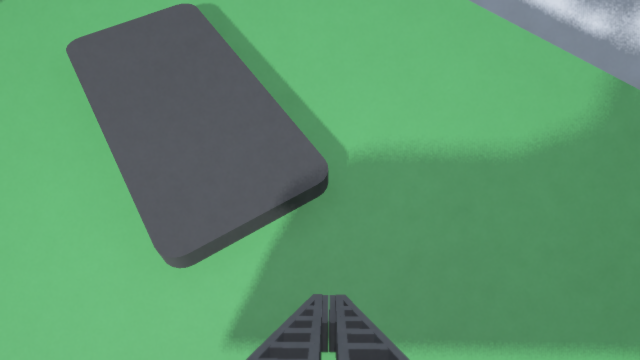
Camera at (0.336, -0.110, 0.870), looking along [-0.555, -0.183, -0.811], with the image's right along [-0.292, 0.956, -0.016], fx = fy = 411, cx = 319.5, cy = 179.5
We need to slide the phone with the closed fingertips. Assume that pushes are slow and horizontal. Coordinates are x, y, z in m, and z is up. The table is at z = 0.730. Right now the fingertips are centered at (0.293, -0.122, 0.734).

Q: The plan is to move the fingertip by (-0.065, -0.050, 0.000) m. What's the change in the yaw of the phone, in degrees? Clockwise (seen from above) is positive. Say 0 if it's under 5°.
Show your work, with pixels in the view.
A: The push goes from (328, 308) to (261, 136).
In the view, it goes mostly up.
The center of mass is at (183, 106).
The push's line passes right of the center of mass.
Pushing up, right of the center of mass, turns it counterclockwise.
Answer: -11

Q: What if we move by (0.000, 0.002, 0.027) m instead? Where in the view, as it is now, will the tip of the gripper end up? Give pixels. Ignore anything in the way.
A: (336, 277)
